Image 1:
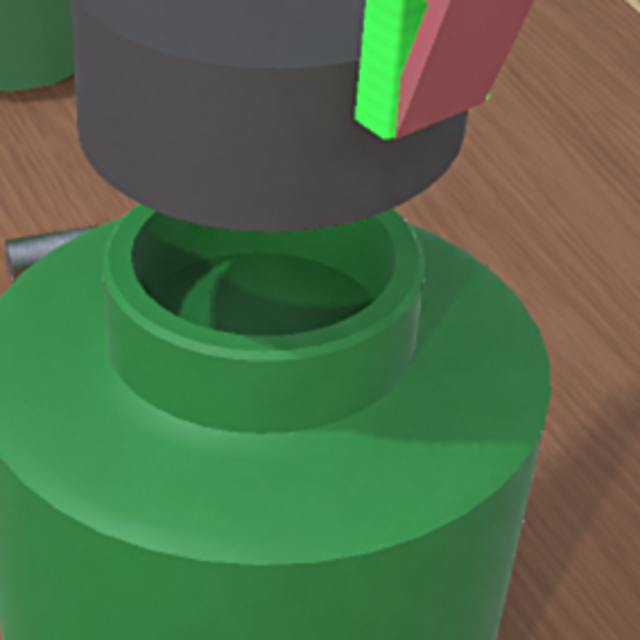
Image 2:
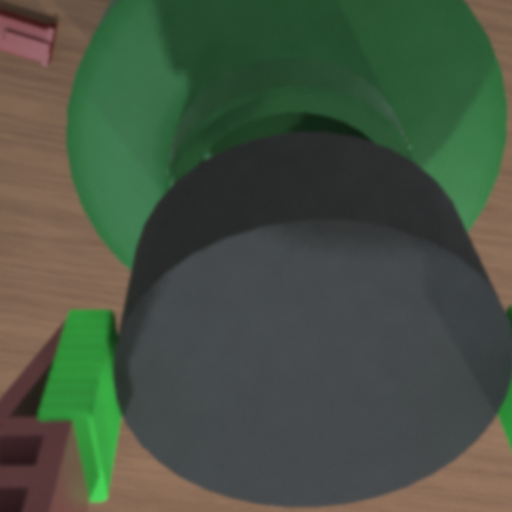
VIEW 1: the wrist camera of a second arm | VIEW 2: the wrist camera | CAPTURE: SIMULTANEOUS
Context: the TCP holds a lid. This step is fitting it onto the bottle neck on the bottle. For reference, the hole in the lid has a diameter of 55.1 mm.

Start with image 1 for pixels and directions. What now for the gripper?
It's lined up and straight, so push it straight on.
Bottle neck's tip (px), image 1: [262, 253]
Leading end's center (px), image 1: [269, 120]
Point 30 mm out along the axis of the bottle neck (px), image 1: [270, 87]
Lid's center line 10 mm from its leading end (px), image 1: [272, 60]
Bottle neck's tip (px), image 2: [291, 210]
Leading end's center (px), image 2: [300, 282]
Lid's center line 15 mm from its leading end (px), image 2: [307, 339]
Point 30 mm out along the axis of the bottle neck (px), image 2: [302, 302]
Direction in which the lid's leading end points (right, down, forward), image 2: [-0.01, -0.57, 0.82]
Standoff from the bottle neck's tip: 24.4 mm
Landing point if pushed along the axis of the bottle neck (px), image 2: [291, 210]
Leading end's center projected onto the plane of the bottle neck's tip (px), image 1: [262, 253]
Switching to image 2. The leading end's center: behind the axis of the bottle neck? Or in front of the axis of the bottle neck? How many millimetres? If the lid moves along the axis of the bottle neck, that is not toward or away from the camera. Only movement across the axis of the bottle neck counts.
0.0 mm
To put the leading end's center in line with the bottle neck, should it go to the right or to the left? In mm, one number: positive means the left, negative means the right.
0.0
